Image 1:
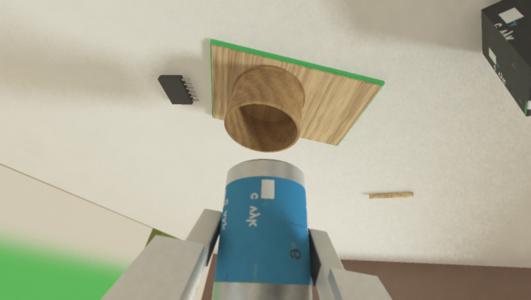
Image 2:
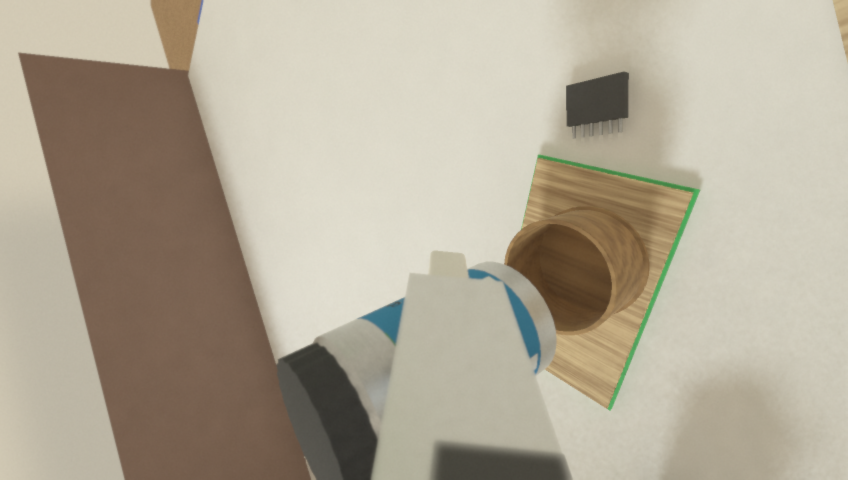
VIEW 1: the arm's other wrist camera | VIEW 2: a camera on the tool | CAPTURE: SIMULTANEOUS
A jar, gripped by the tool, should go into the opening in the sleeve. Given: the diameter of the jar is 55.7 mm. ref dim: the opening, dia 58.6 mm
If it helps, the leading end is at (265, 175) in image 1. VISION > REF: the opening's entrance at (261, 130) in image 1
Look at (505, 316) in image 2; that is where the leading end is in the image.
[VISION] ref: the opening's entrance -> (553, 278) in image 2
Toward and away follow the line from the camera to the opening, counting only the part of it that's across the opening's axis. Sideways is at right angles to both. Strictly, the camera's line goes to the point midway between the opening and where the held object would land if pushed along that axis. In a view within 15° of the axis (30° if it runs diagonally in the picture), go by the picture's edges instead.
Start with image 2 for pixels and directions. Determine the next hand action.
Tilt the jar's rear end 8° nearer to the camera, pivoting on its leading end. Shift the jar 5 mm toward the top of the picture and 8 mm nearer to the camera. Then slide it straight in.

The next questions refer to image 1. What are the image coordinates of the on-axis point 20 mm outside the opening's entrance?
(257, 150)

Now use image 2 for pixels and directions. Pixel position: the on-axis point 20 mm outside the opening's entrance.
(534, 288)

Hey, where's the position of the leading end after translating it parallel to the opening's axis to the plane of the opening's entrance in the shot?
(548, 292)

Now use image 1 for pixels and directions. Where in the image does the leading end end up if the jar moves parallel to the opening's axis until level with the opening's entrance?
(272, 133)
